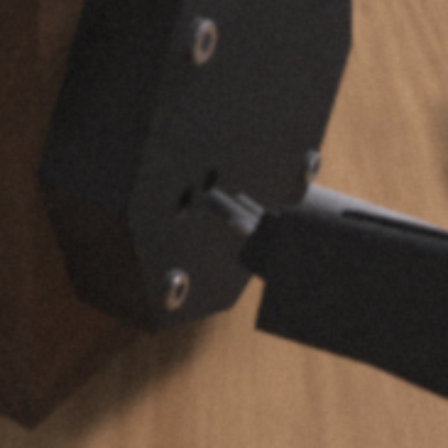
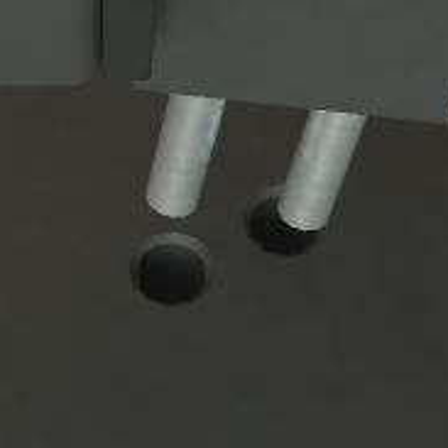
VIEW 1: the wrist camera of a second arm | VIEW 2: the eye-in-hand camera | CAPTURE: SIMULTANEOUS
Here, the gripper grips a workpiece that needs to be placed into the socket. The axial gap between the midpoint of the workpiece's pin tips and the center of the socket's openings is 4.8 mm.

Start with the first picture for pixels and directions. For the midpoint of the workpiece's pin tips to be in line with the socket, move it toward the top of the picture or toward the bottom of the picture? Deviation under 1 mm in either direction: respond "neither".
neither
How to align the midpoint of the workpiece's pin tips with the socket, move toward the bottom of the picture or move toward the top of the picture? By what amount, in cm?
Down, 0.03 cm
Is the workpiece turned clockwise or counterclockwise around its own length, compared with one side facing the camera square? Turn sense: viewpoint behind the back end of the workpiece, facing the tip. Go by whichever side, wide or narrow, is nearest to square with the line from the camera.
Counterclockwise
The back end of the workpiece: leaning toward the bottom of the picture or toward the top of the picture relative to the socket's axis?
Down
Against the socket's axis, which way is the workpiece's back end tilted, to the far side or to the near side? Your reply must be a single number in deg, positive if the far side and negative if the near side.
-7
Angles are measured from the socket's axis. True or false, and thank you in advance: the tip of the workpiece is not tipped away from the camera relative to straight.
False
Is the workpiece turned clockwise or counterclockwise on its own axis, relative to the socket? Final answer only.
Clockwise
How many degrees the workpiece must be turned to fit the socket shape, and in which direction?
26° counterclockwise
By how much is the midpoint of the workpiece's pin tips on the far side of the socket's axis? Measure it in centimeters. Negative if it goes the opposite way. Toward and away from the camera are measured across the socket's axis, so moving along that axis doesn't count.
-0.01
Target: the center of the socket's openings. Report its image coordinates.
(197, 192)
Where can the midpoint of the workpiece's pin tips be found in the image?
(224, 200)
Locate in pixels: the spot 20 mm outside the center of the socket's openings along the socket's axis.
(310, 235)
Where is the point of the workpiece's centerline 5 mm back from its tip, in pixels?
(247, 217)
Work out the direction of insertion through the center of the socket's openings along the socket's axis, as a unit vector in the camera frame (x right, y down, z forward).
[-0.86, -0.32, 0.40]
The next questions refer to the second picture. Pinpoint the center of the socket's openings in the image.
(229, 244)
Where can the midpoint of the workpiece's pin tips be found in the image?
(237, 204)
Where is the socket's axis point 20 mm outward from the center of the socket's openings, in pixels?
(265, 24)
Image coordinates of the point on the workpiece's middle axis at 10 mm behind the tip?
(280, 66)
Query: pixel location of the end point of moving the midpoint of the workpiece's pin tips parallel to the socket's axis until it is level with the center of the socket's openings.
(230, 249)
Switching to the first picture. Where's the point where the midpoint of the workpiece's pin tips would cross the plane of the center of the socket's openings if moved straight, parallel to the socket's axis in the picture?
(198, 190)
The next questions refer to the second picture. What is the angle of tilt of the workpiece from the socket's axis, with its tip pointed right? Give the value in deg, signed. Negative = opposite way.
-6
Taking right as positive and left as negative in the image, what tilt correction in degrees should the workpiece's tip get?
6°
